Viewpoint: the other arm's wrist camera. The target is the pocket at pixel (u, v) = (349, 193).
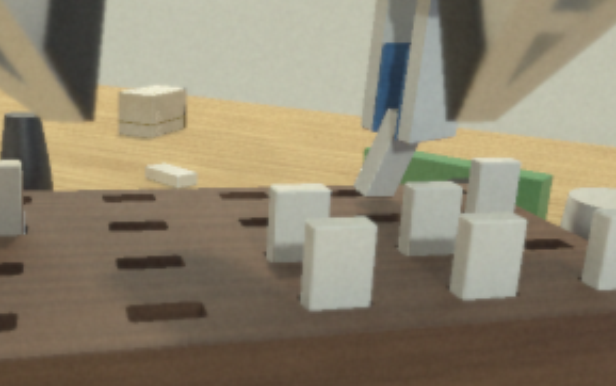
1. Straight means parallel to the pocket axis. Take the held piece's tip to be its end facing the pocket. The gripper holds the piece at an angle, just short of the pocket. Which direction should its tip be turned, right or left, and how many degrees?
Right, 19 degrees
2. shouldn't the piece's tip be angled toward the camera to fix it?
yes
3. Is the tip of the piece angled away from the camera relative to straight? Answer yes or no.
yes
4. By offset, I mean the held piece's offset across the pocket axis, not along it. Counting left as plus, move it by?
8 mm
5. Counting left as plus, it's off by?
-8 mm
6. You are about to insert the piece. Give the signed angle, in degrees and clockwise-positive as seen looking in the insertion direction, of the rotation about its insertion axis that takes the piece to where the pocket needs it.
+24°
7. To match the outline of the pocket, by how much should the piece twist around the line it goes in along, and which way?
Clockwise, 24°.
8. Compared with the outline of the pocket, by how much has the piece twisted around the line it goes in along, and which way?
Anticlockwise, 24°.
